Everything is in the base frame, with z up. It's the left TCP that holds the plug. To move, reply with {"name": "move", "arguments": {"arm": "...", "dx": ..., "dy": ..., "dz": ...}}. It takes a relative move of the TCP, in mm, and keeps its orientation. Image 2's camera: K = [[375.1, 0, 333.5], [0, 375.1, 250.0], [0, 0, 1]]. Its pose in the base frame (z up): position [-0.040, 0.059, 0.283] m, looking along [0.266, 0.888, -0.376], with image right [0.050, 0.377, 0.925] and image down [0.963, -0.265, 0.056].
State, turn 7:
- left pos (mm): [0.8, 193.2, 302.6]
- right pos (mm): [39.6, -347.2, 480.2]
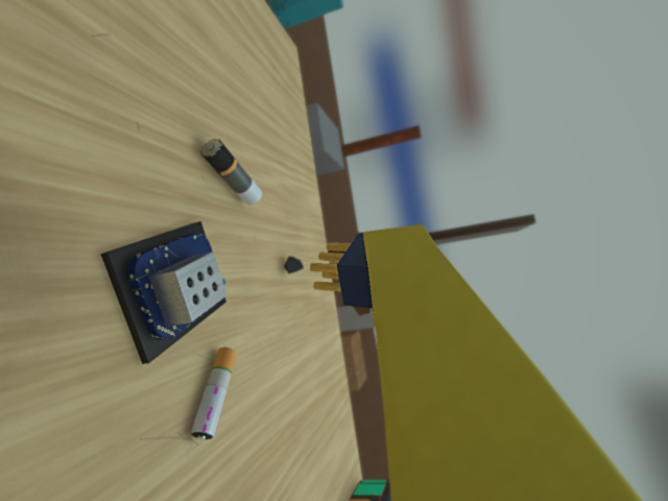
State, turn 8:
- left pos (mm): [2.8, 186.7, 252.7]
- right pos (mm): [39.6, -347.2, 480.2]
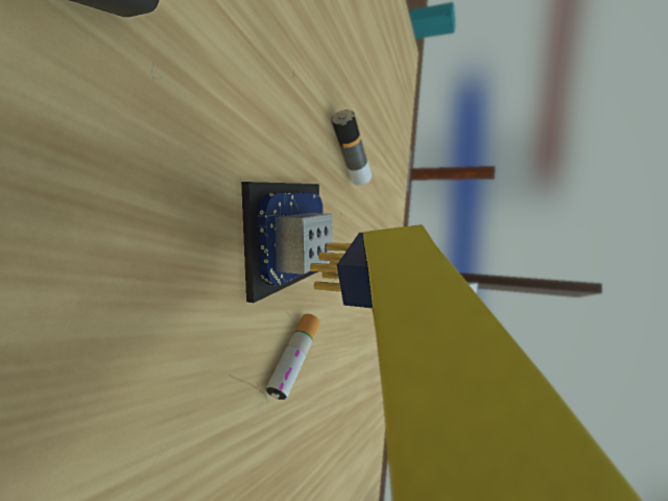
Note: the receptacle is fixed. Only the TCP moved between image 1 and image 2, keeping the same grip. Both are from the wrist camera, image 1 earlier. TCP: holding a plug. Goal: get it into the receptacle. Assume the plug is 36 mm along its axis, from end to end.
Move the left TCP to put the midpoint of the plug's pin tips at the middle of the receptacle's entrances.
{"name": "move", "arguments": {"arm": "left", "dx": -3.9, "dy": 20.3, "dz": -10.0}}
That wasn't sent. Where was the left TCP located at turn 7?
[0.8, 193.2, 302.6]
